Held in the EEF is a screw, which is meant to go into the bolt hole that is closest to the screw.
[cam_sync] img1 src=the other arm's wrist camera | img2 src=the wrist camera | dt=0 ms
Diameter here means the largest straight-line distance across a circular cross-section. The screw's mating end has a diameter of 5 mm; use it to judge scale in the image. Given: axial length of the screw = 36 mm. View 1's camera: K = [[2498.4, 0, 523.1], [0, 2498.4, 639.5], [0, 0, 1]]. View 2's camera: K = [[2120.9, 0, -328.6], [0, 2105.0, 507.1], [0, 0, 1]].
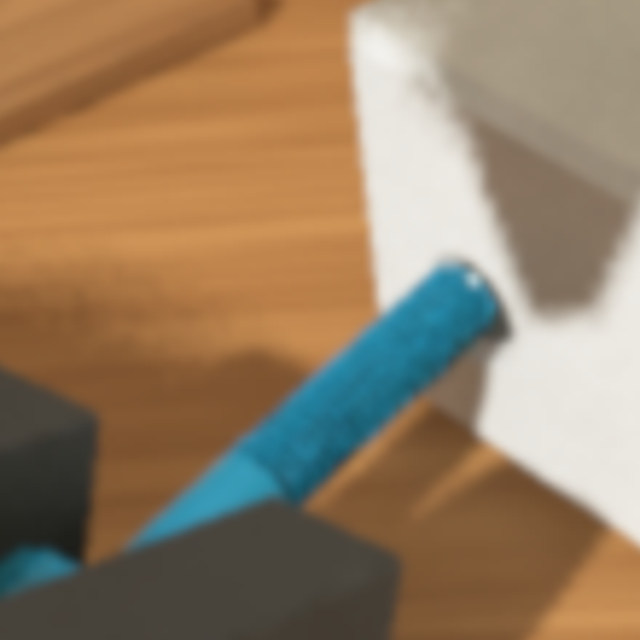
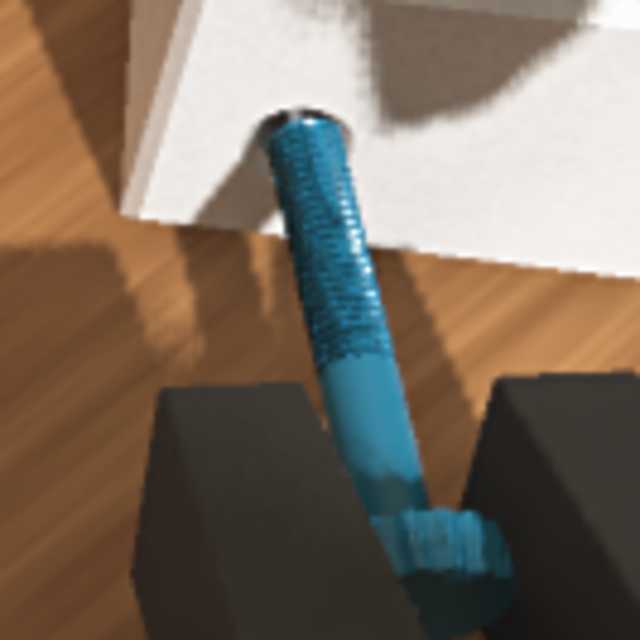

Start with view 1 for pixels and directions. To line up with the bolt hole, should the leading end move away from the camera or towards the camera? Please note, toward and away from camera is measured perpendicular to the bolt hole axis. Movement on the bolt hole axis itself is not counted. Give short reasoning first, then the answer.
View 1: leading end at (463, 297), bolt hole at (471, 311)
View 2: leading end at (303, 139), bolt hole at (296, 146)
Let g be the gap along the axis, d the offset away from view 1's camera, and s the offset downward in view 1
s ≈ -0.9 mm
In view 1 it looks 0.0 mm out along the axis: 0.86 g + 0.5 d = 0.0
In view 2 it looks 0.4 mm across the axis (right is positive): -0.87 d + 0.5 s = 0.4
Solving: g = 0.6 mm, d = -1.0 mm
Final answer: away
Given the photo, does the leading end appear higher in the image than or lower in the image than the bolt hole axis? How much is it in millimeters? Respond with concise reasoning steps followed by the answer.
Leading end at (463, 297), bolt hole at (471, 311)
Gap along the axis ≈ 0.6 mm
Pushed straight in, it lands at (471, 292)
Its miss has a component of 16.0 px up in the image
Scale that way ≈ 17.37 px/mm
Offset = 16.0 / 17.37 = 0.9 mm
Final answer: higher, 0.9 mm
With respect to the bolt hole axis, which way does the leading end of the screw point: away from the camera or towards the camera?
away
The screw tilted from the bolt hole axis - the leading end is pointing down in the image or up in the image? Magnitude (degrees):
up, 10 degrees
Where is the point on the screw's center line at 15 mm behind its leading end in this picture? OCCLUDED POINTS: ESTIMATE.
(298, 449)
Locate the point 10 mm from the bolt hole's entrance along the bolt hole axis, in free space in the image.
(340, 389)
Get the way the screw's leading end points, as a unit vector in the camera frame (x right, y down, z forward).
[0.59, -0.62, 0.51]
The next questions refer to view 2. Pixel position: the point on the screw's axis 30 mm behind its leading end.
(393, 530)
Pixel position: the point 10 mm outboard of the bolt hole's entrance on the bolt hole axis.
(296, 260)
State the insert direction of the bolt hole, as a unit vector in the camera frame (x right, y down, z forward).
[0.15, -0.84, 0.52]
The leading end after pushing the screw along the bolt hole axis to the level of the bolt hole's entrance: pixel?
(303, 132)
